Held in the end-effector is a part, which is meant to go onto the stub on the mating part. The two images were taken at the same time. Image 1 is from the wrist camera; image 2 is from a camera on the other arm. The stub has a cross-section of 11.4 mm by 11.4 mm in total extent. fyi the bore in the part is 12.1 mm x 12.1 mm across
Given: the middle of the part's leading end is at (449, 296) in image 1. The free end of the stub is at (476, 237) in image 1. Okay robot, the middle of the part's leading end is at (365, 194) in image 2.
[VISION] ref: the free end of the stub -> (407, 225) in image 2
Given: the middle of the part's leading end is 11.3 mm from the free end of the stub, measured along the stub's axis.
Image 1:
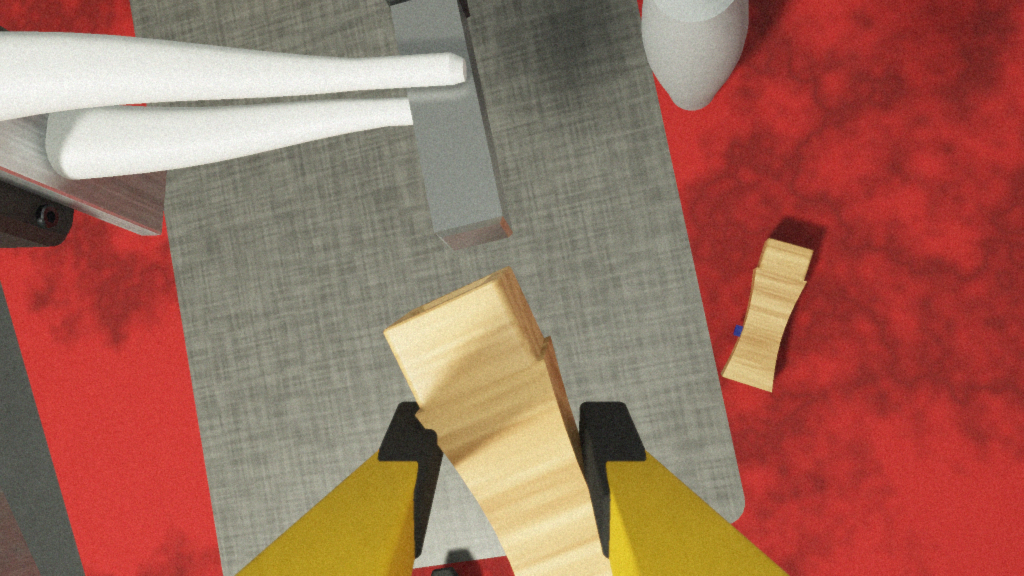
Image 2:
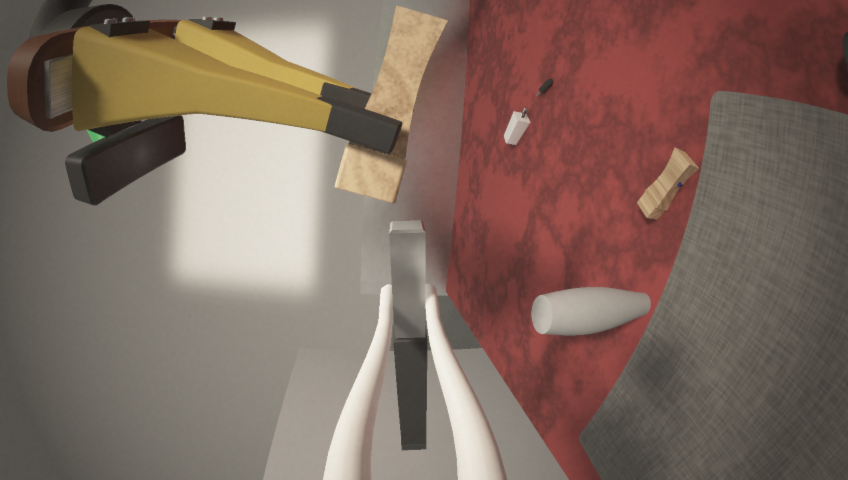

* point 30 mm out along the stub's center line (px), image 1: (512, 416)
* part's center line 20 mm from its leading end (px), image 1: (507, 416)
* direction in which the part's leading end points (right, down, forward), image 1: [-0.42, -0.90, -0.08]
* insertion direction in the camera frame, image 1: [-0.20, -0.96, 0.20]
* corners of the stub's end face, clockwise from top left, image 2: (392, 221), (420, 220), (422, 229), (391, 230)
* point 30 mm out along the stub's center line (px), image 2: (405, 132)
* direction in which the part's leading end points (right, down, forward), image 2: [-0.27, 0.95, 0.13]
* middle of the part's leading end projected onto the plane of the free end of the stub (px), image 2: (367, 229)
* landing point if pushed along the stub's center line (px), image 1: (435, 224)

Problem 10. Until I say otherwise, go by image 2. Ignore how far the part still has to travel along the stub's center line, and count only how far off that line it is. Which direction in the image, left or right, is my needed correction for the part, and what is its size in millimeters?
Right, 13 mm

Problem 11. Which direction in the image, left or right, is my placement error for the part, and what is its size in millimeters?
Left, 13 mm

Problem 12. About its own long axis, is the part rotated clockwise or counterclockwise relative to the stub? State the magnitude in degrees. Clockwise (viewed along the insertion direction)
3.3° counterclockwise

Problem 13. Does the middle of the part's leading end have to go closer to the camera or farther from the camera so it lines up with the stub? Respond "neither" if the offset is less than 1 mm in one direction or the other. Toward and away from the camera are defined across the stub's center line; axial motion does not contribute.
farther

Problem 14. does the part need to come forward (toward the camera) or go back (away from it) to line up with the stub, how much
back, 3 mm

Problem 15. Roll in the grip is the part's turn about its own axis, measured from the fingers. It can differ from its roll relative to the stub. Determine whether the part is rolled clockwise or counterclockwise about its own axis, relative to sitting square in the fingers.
counterclockwise

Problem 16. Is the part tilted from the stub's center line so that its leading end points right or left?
left

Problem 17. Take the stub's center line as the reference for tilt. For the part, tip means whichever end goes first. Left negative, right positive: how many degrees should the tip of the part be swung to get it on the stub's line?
17.7°

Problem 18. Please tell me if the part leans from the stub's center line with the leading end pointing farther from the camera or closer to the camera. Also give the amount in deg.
10.8° closer

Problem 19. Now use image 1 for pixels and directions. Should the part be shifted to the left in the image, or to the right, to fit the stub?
It should be shifted to the right.

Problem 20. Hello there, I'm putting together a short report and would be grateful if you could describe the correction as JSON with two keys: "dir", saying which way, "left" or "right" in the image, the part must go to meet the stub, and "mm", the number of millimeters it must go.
{"dir": "right", "mm": 6}
